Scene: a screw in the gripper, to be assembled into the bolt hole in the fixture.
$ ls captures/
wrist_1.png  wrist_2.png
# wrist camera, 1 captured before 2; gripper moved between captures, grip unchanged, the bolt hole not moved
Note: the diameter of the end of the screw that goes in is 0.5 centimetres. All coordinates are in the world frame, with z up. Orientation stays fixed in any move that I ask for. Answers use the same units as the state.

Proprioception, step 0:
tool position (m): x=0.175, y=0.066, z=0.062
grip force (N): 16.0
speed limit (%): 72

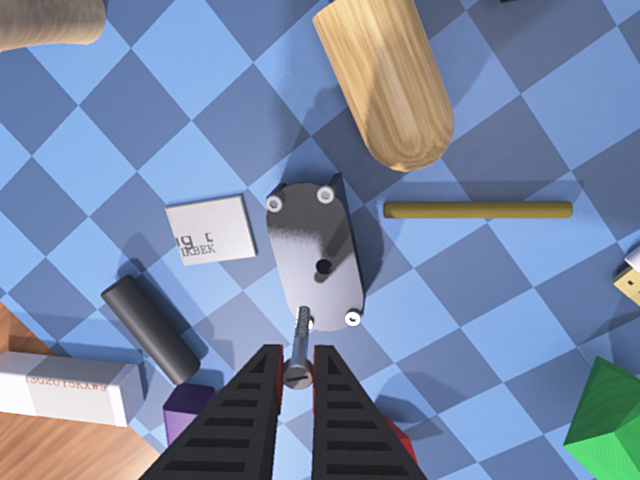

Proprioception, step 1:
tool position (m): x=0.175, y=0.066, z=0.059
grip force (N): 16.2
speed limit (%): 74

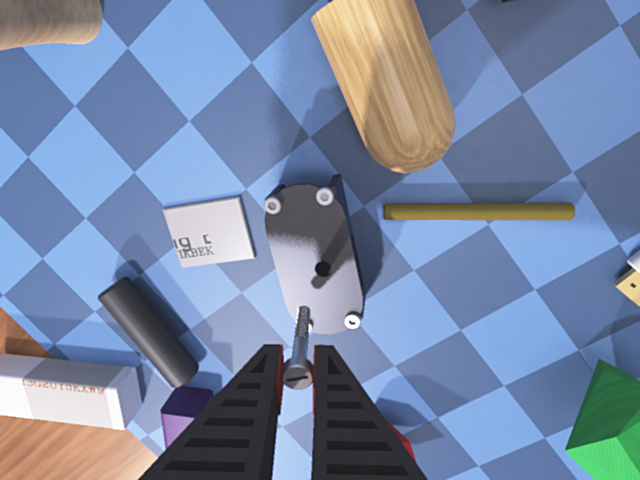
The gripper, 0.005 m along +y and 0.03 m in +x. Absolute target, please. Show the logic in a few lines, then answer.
Now at x=0.175, y=0.066, z=0.059
Move by x=0.030, y=0.005, z=0.000
x: 0.175 + 0.030 = 0.205
y: 0.066 + 0.005 = 0.071
z: 0.059 + 0.000 = 0.059
So: x=0.205, y=0.071, z=0.059
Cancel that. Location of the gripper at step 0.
x=0.175, y=0.066, z=0.062
